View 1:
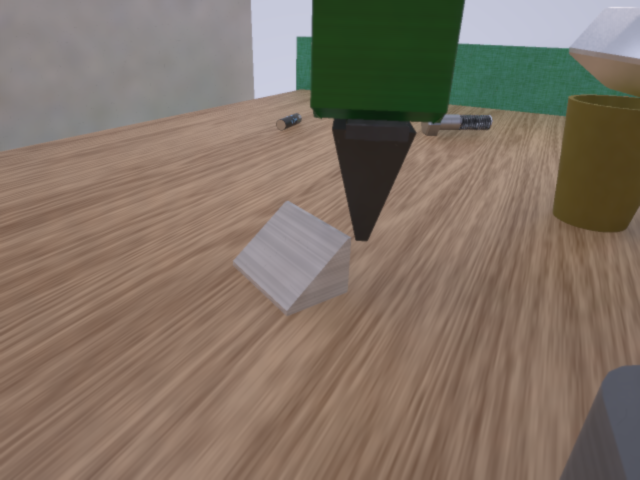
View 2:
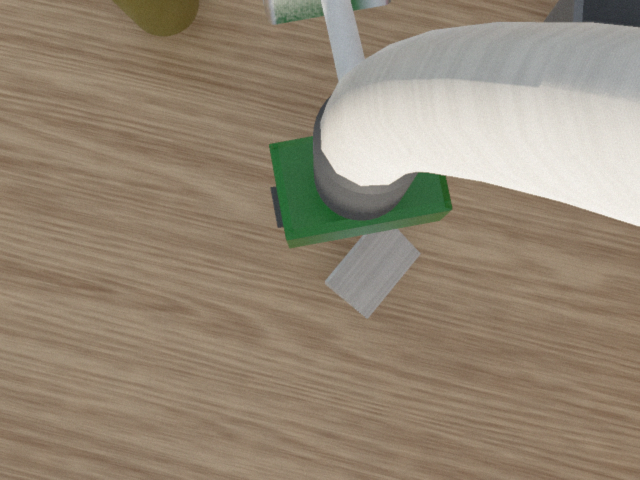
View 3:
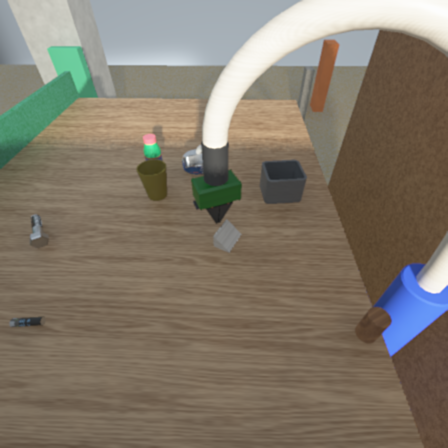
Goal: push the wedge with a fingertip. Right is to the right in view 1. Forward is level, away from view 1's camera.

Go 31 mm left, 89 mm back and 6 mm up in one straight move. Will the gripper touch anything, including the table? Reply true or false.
true
